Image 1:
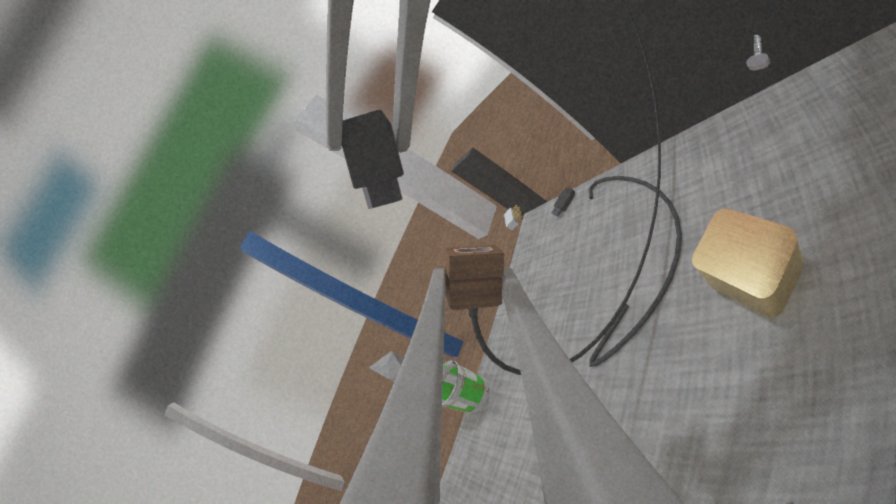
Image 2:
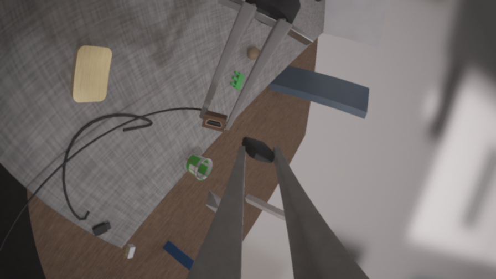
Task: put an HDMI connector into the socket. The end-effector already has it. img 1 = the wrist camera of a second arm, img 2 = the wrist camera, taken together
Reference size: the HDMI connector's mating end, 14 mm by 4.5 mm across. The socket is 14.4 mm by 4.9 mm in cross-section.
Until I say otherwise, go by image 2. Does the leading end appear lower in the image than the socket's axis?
Yes

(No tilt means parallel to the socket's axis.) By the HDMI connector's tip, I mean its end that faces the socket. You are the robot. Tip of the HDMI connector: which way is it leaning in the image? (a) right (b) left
b

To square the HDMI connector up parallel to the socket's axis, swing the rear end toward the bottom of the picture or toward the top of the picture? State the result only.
Up

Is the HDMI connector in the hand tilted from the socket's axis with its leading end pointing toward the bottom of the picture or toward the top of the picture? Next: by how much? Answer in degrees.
Up, 3°
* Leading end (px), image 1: [385, 204]
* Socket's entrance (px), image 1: [473, 250]
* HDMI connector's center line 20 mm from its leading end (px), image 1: [371, 154]
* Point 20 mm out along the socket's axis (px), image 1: [473, 201]
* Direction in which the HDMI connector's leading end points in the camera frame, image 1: [0.23, 0.92, 0.32]
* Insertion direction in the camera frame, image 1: [0.01, 0.96, 0.29]
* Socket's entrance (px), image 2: [214, 123]
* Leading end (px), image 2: [250, 139]
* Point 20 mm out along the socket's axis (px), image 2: [211, 128]
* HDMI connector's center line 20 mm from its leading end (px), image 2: [257, 149]
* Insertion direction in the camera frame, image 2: [-0.08, -0.32, 0.94]
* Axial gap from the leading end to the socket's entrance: 20.2 mm
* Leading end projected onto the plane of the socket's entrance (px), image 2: [248, 133]
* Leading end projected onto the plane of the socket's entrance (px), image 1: [388, 254]
